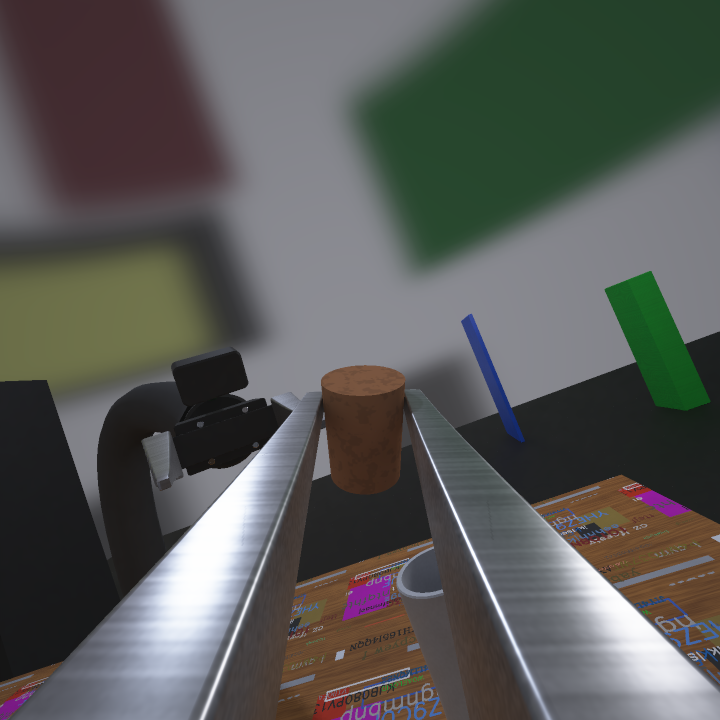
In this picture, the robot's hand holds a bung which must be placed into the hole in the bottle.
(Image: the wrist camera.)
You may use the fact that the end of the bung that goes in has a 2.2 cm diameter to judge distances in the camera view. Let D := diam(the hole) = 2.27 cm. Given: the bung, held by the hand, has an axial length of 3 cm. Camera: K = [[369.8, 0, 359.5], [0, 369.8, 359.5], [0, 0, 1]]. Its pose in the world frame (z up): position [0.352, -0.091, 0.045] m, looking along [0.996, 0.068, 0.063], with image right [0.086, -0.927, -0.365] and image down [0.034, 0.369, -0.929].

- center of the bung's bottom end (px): x=365, y=471
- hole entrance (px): x=437, y=567
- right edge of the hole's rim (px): x=472, y=552
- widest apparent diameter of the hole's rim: 76 px
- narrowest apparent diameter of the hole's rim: 41 px
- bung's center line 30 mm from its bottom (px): x=363, y=379
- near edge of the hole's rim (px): x=447, y=587
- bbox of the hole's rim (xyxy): [401, 545, 474, 592]
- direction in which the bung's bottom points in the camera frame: [0.03, 0.95, 0.31]
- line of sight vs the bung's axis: 55 deg
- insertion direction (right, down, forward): [0.36, 0.93, -0.06]
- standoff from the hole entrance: 34 mm
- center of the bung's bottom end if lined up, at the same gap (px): x=395, y=459
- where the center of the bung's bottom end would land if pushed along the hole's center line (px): x=407, y=579
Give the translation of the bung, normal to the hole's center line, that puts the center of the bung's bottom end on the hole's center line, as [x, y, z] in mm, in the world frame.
[1.0, -9.6, 0.0]
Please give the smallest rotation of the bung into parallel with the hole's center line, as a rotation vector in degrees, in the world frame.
[-21, 21, 0]
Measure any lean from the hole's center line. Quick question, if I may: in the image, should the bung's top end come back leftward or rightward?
It should come back 18° leftward.
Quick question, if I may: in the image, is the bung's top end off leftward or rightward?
It is off 18° rightward.
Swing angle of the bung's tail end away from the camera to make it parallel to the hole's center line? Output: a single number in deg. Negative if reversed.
24
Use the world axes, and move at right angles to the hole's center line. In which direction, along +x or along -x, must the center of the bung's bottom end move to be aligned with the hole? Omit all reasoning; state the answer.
+x
